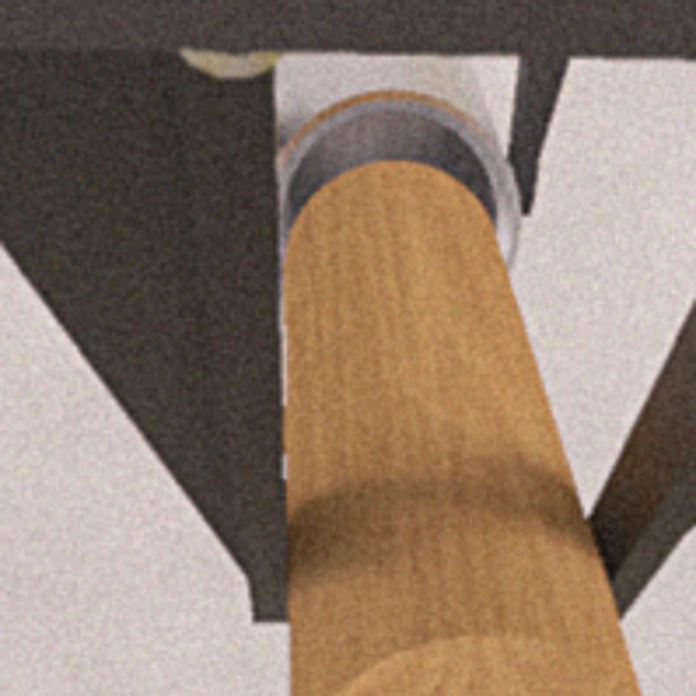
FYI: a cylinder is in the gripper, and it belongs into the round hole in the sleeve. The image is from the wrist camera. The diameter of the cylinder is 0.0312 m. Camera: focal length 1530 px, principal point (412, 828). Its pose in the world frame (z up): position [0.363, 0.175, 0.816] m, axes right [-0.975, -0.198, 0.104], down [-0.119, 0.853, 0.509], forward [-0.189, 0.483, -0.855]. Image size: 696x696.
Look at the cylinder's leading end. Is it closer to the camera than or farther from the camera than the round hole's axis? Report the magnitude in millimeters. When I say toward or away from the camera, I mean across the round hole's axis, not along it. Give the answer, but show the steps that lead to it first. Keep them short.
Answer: Leading end at (392, 275), round hole at (391, 229)
Gap along the axis ≈ 11.9 mm
Pushed straight in, it lands at (388, 245)
Its miss has a component of 15.0 px farther from the camera
Scale that way ≈ 6.83 px/mm
Offset = 15.0 / 6.83 = 2.2 mm
Final answer: 2.2 mm farther
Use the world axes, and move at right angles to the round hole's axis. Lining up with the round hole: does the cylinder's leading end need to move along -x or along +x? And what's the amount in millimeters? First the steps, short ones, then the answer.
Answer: Move right ≈ 0.8 mm, along [-0.93, -0.36, 0.06]
Move farther from the camera ≈ -2.2 mm, along [-0.36, 0.92, -0.16]
x: 0.8 × -0.93 + -2.2 × -0.36 = 0.0 mm
Final answer: 0.0 mm
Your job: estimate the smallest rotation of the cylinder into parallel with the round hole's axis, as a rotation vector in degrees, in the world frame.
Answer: [0, 0, 0]
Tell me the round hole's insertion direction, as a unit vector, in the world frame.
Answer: [0.00, -0.17, -0.99]
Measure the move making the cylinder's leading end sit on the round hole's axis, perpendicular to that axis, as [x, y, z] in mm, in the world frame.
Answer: [0.1, -2.3, 0.4]
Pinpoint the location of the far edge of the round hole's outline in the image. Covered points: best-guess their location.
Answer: (408, 333)
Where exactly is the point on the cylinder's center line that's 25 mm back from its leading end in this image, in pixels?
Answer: (404, 345)
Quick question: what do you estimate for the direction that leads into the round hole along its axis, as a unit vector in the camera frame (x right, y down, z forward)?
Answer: [-0.07, -0.64, 0.76]
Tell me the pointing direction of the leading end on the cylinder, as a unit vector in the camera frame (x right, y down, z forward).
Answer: [-0.07, -0.64, 0.76]
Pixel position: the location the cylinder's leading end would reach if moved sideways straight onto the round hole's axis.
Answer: (396, 258)
